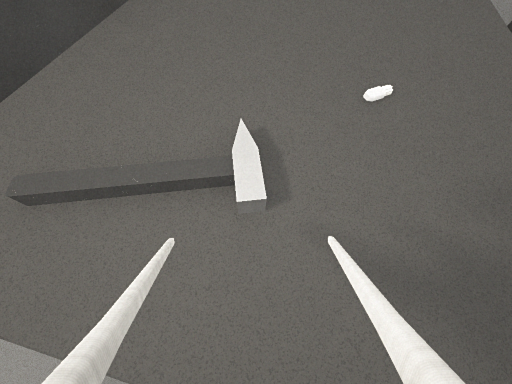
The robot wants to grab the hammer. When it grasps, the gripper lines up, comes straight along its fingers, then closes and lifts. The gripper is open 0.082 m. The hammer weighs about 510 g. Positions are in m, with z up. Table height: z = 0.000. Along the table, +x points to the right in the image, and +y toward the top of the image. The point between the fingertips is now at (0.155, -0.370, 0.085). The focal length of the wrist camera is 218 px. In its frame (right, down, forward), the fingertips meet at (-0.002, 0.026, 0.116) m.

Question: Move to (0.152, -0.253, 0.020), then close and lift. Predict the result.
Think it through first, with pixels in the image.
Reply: Open fingertips: (210, 150) and (288, 149)
Their height above the table: 0.020 m
Way in: clear.
The fingers overlap it by 0.013 m from their tips.
Width at the pads: 0.026 m
Once gripped, the pads press on it head-on.
Weight: about 510 g
Center of mass: (233, 171)
The pads can hold that.
Answer: It's held firmly, and lifts cleanly.
